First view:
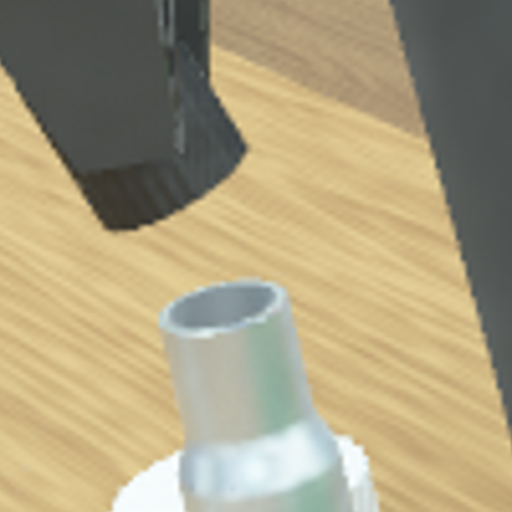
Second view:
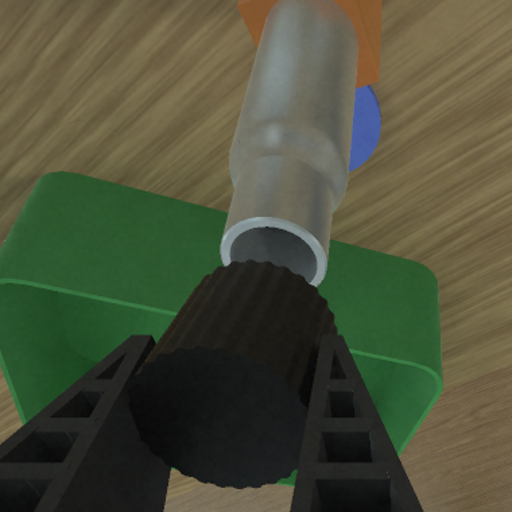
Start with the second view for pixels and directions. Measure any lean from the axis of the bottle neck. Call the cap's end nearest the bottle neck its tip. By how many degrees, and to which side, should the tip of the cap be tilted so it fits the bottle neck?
8° to the left
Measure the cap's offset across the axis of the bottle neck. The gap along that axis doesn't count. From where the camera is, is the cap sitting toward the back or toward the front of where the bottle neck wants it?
front
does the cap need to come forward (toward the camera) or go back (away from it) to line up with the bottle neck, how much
back, 3.6 mm
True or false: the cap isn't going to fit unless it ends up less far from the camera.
False
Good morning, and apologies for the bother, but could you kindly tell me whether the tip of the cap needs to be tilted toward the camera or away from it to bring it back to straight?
Toward
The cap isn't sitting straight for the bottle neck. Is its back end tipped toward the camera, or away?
Toward
